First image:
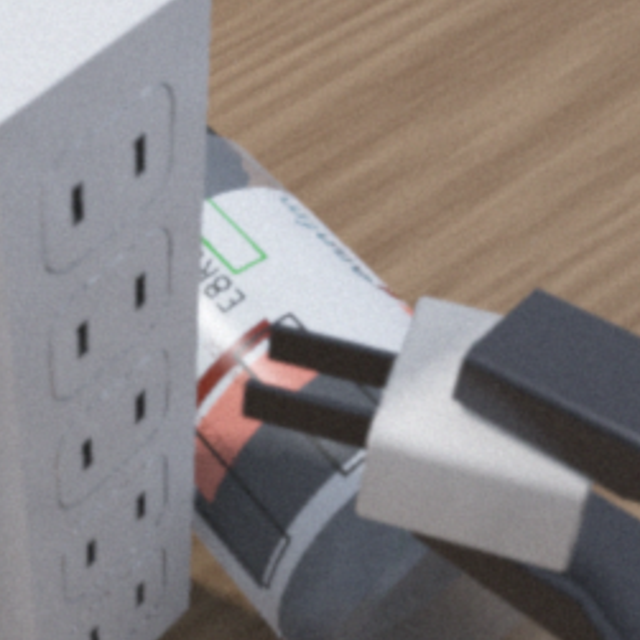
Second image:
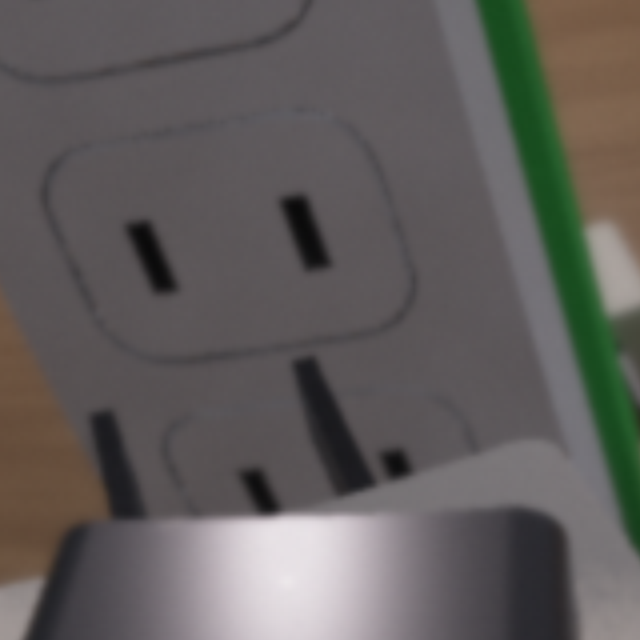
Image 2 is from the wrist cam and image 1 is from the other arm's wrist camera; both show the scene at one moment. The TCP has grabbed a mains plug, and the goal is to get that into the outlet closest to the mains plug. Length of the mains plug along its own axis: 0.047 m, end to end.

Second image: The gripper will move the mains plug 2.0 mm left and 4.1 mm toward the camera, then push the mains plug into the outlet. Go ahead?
No. That move goes the wrong way. Tilt the mains plug's rear end 18 deg left and 11 deg away from the camera, pivoting on its leading end. Roll it 7 deg counterclockwise, as seen from its rear end. Move the mains plug 2.0 mm left and 4.1 mm away from the camera. Then slide it straight in.
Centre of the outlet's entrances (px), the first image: [111, 315]
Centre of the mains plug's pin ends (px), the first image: [255, 368]
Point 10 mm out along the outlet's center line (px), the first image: [164, 348]
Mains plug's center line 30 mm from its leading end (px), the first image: [467, 423]
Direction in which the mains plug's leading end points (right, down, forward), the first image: [-0.94, -0.25, 0.24]
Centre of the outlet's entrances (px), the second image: [227, 246]
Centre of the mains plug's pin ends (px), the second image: [212, 421]
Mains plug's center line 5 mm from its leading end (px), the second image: [229, 469]
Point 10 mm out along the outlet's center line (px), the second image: [205, 326]
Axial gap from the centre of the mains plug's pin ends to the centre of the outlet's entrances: 23.6 mm
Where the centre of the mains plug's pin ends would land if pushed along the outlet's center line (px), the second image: [264, 212]
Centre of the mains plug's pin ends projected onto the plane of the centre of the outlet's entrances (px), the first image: [128, 289]
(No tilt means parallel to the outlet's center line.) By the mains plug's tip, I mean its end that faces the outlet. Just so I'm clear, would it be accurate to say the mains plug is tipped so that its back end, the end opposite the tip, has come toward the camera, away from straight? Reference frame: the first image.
No
